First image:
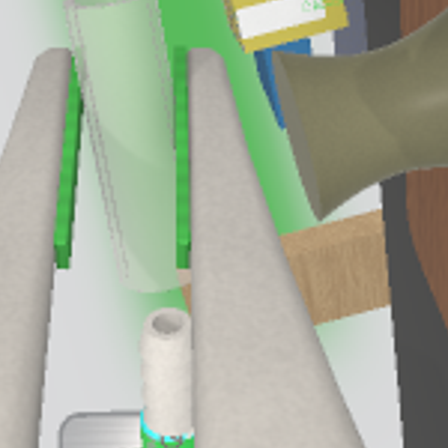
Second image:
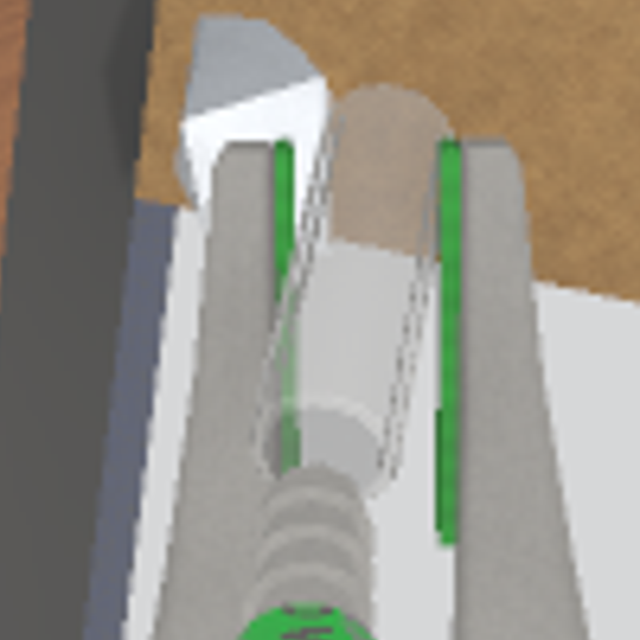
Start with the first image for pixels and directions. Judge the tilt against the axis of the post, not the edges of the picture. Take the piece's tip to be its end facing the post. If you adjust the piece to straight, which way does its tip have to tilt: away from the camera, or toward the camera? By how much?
Away from the camera, 11 degrees

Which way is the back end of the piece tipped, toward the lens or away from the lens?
Away from the lens

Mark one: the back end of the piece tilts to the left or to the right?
left

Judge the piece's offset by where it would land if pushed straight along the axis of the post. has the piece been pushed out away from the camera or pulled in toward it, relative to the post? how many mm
pulled in toward the camera, 2.9 mm
